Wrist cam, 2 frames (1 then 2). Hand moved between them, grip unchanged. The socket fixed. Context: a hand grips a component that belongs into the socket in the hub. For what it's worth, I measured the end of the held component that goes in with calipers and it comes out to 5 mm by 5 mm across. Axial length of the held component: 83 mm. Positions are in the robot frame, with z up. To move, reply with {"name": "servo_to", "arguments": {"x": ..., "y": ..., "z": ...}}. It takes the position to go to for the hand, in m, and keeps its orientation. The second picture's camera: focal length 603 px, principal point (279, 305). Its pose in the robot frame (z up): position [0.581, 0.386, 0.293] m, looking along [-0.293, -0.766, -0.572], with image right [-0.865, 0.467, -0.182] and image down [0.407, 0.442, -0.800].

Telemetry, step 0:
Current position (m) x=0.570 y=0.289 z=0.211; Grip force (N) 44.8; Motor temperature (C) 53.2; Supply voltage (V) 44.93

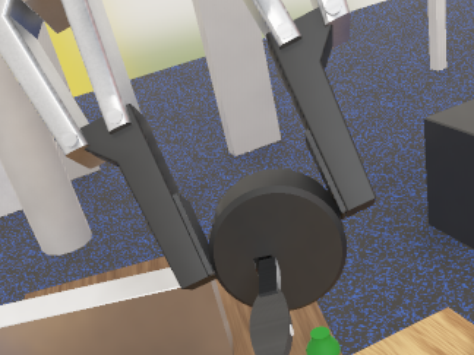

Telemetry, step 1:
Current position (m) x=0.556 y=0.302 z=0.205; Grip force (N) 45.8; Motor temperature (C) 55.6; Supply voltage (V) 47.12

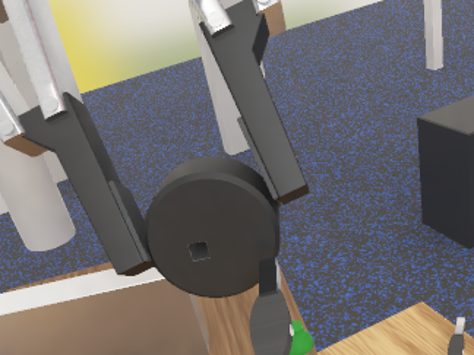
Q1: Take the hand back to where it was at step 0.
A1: {"name": "servo_to", "arguments": {"x": 0.570, "y": 0.289, "z": 0.211}}
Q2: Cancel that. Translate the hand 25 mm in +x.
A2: {"name": "servo_to", "arguments": {"x": 0.581, "y": 0.302, "z": 0.205}}
